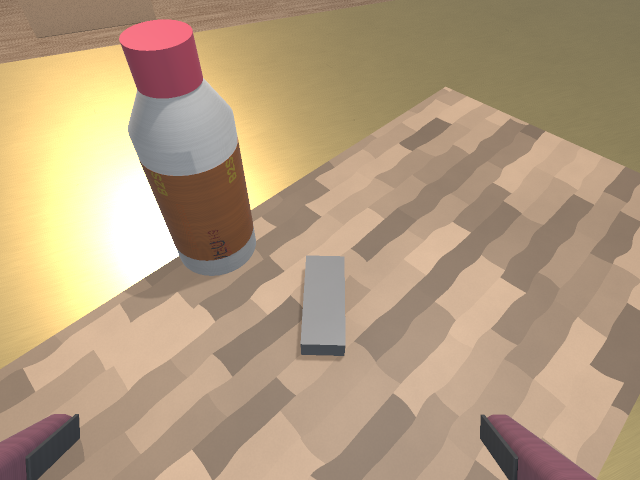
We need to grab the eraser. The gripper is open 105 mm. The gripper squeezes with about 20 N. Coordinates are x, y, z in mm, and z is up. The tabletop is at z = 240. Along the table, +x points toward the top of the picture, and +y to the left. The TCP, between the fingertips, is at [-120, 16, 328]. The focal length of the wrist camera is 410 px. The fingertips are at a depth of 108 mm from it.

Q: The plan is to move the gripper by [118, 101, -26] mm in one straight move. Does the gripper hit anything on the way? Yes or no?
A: Yes

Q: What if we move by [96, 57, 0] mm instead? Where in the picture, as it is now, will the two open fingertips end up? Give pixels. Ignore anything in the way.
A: [28, 180] and [283, 181]
